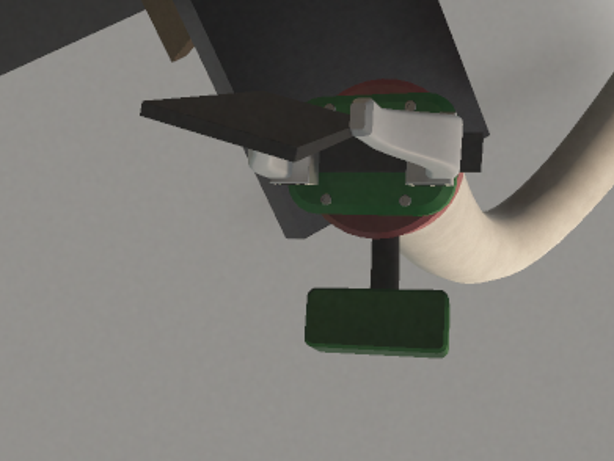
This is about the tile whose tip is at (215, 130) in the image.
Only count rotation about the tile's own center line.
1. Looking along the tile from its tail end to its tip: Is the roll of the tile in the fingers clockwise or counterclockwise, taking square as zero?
Counterclockwise

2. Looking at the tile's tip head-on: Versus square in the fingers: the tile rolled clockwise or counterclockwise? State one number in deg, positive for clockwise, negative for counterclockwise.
+17

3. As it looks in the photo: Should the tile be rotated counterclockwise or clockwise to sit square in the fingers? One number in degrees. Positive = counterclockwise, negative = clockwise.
+17

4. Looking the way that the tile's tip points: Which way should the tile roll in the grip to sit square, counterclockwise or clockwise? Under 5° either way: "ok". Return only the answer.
Clockwise
